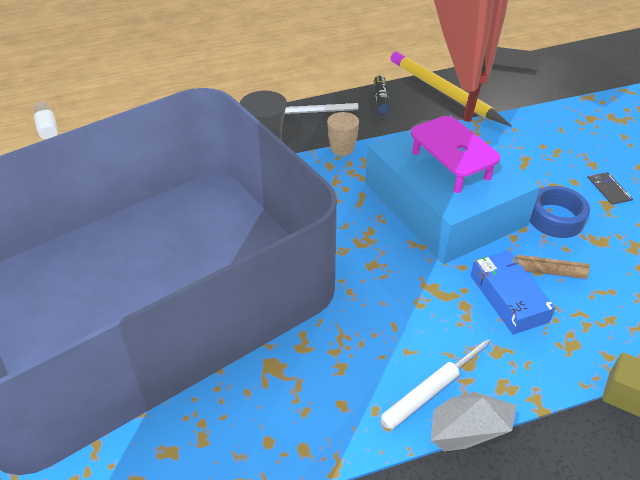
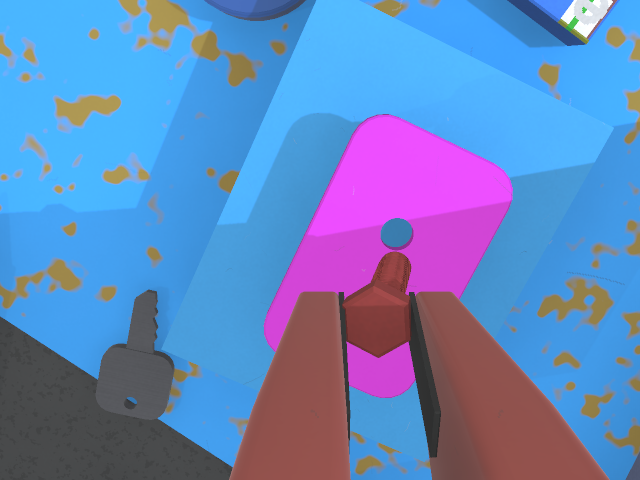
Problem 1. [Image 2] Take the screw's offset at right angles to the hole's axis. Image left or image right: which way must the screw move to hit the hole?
Image right

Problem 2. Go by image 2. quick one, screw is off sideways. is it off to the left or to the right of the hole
to the left

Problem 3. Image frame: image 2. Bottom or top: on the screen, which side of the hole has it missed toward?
bottom

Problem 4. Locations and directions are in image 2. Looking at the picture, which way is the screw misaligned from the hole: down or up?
Down

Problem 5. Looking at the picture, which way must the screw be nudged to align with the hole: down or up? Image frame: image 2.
Up

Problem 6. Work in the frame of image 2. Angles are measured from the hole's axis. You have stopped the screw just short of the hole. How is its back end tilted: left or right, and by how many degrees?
Left, 11°

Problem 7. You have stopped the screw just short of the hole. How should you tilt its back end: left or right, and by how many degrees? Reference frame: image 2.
Right, 11°
